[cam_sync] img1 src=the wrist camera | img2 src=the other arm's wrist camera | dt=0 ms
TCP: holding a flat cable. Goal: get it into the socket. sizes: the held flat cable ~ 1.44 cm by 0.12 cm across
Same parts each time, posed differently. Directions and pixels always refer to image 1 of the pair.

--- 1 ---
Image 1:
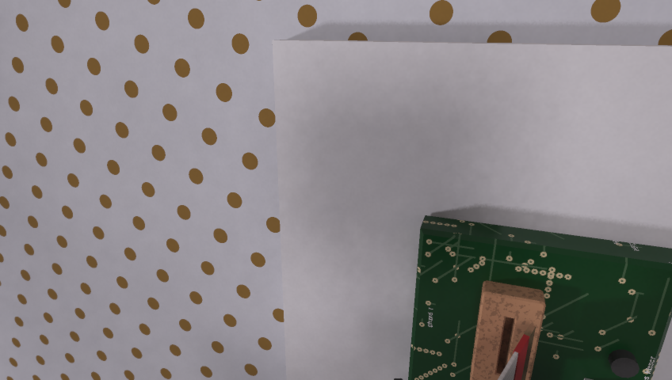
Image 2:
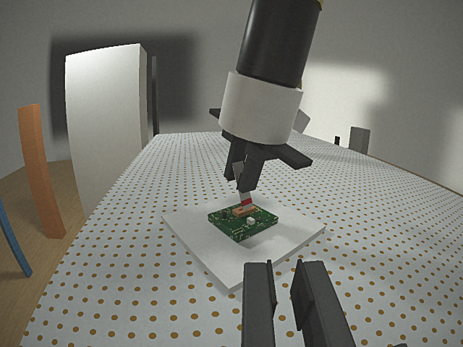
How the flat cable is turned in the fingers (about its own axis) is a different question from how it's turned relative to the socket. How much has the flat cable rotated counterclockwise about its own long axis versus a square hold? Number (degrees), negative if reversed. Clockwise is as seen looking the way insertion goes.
1

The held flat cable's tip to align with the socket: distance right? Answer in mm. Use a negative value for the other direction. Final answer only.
-4.4

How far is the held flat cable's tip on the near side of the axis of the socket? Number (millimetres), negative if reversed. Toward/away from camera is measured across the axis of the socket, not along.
0.4

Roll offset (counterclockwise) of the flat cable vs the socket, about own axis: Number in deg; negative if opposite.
0

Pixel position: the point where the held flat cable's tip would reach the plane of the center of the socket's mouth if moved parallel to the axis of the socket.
(527, 347)

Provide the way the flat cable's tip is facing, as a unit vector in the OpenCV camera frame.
[0.63, -0.30, 0.71]

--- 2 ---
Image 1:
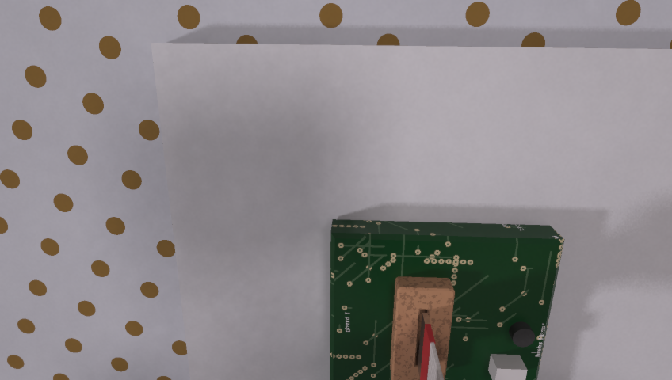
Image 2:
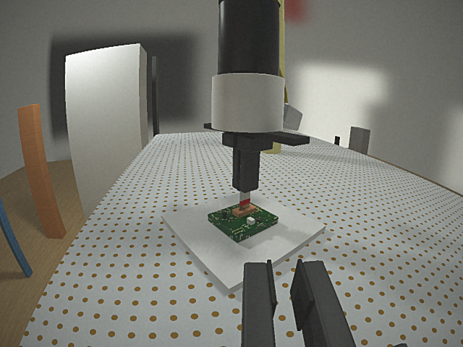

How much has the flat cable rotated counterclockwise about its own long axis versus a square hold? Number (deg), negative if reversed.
0

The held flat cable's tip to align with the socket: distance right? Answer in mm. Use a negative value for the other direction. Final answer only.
0.0

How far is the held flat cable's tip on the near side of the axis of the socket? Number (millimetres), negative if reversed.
0.0

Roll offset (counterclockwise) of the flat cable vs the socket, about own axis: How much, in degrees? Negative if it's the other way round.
0

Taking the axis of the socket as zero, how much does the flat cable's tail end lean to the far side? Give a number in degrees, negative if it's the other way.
0

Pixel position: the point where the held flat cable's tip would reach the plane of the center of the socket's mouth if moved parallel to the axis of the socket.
(422, 338)

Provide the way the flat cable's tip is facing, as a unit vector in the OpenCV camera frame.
[0.04, -0.32, 0.95]
